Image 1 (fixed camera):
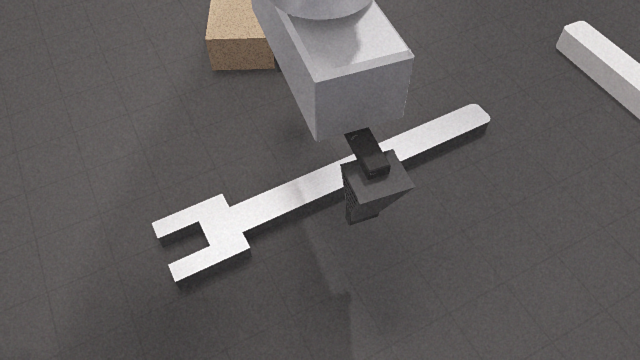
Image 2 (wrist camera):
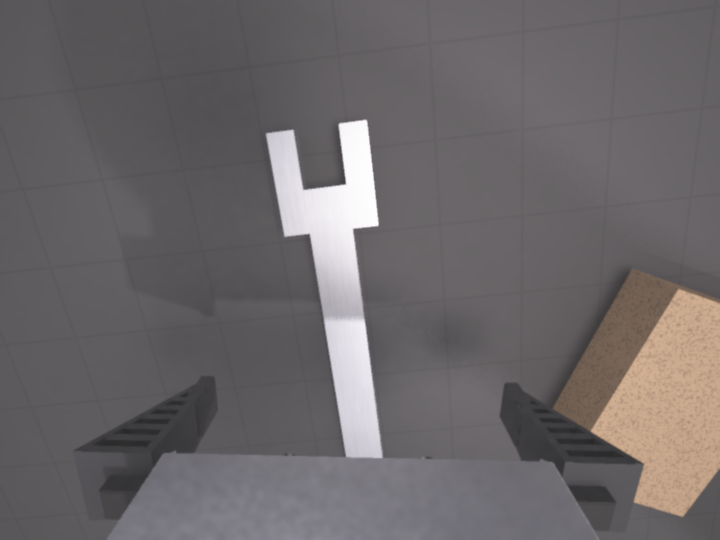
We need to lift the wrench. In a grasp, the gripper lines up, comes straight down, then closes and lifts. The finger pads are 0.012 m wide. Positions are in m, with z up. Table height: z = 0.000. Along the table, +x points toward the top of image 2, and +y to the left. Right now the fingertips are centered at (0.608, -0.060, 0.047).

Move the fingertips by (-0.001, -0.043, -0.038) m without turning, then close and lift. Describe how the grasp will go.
A finger hits the wrench on the way in.

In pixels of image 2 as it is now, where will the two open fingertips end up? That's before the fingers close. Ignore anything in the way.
(336, 346) and (565, 351)
